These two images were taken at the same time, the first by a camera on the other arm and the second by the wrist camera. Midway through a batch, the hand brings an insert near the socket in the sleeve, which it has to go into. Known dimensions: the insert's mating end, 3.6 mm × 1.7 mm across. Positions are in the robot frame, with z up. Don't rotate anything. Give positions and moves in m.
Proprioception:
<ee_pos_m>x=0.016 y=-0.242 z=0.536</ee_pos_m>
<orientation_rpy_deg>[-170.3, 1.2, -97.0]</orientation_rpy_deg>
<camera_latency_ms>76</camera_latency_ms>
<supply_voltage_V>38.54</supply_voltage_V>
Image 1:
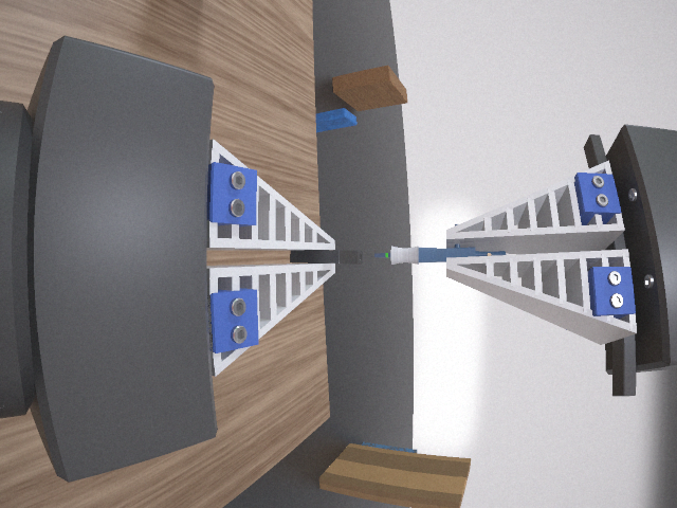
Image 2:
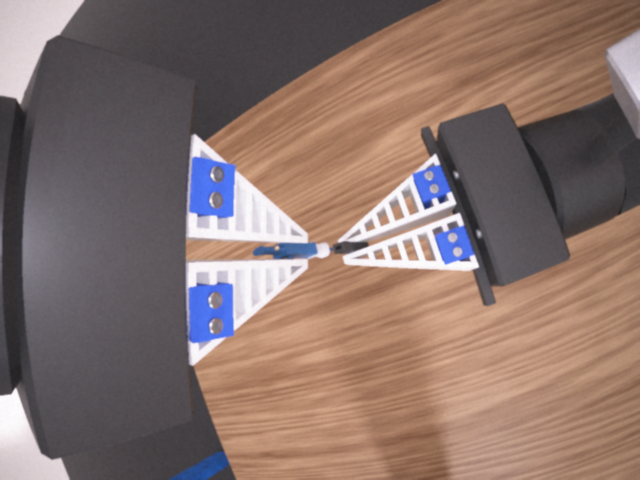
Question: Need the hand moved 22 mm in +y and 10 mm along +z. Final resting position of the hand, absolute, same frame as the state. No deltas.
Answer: x=0.016 y=-0.220 z=0.546
